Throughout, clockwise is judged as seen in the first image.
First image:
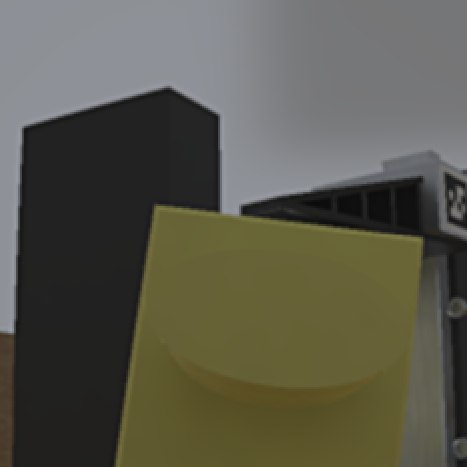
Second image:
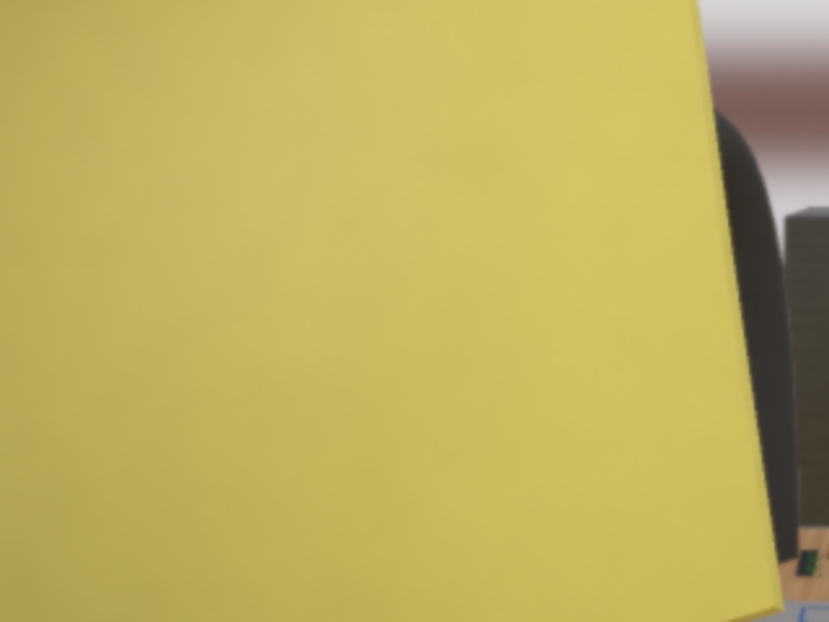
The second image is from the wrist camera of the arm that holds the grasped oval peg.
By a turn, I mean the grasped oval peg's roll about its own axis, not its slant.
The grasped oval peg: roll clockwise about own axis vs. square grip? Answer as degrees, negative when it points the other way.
8
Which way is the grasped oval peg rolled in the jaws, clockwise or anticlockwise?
Clockwise
